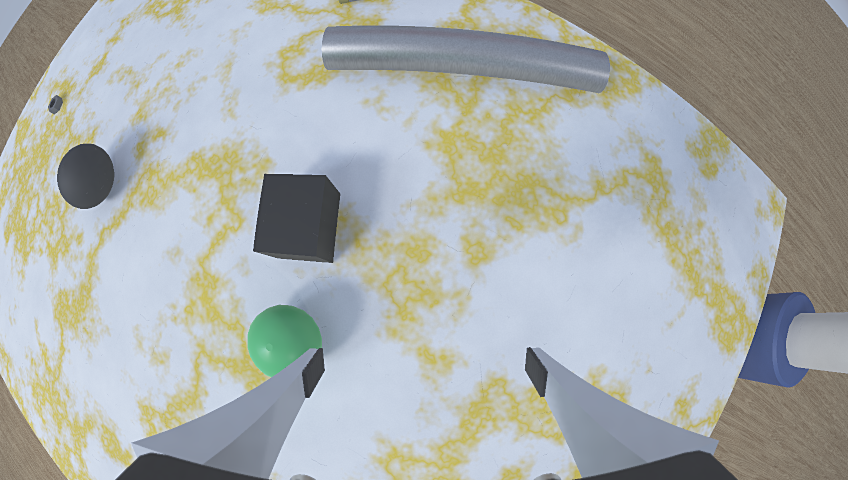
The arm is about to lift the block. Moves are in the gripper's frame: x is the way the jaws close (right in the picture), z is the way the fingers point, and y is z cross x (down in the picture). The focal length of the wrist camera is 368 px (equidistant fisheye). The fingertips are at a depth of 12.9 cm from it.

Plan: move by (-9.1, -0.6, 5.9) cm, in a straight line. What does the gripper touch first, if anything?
Nothing
